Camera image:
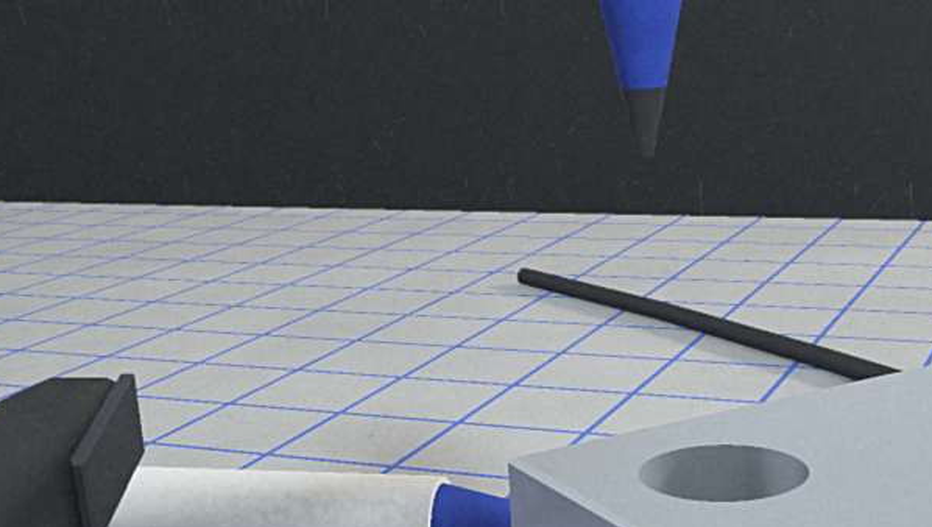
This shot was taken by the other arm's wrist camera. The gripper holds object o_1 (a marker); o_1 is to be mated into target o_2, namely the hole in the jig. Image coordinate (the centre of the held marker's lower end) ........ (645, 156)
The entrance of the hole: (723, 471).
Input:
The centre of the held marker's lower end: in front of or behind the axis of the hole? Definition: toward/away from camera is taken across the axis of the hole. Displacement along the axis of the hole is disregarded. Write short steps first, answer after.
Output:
Leading end at (645, 156), hole at (723, 471)
Gap along the axis ≈ 31.2 mm
Pushed straight in, it lands at (654, 463)
Its miss has a component of 9.0 px away from the viewer
Scale that way ≈ 3.32 px/mm
Offset = 9.0 / 3.32 = 2.7 mm
Final answer: behind
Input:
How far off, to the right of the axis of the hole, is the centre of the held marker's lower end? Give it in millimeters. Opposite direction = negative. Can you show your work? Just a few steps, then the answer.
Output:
Leading end at (645, 156), hole at (723, 471)
Gap along the axis ≈ 31.2 mm
Pushed straight in, it lands at (654, 463)
Its miss has a component of 68.4 px to the left
Scale that way ≈ 9.99 px/mm
Offset = 68.4 / 9.99 = 6.8 mm
Final answer: -6.8
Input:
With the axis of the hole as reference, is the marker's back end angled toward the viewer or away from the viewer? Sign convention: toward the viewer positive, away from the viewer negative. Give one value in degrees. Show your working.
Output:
If it were straight, the marker would be seen about 83° from end-on
It's seen about 83° from end-on
Its back end leans 83 - 83 = 0°
Final answer: 0
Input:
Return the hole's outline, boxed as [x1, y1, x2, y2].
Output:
[638, 444, 809, 502]
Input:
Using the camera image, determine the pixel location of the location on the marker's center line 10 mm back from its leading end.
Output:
(642, 49)
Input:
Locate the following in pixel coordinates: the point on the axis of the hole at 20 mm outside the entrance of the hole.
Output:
(719, 274)
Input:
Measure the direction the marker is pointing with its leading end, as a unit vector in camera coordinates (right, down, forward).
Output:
[0.05, 0.96, 0.27]
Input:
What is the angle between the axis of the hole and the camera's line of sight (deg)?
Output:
70
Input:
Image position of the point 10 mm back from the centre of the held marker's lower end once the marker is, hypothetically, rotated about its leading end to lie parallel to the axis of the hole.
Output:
(642, 49)
